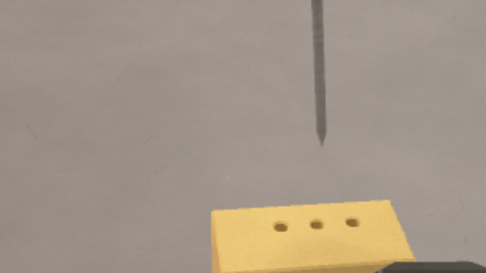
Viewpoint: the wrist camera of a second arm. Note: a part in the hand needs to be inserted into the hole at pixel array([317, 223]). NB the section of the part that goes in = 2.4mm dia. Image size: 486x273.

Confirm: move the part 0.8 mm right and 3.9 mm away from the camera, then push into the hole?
Not yet. Tilt the part's tail end 6° right, pivoting on its tip. Then make that move, and guide it straight in.
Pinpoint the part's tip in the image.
[321, 145]
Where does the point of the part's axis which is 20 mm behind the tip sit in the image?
[319, 68]
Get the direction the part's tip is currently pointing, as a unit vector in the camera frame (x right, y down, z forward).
[0.03, 0.80, 0.60]
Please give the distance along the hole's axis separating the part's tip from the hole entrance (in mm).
27.0
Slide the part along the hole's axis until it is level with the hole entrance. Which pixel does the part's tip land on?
[313, 233]
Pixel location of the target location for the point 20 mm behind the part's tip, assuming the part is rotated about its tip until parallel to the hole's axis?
[329, 70]
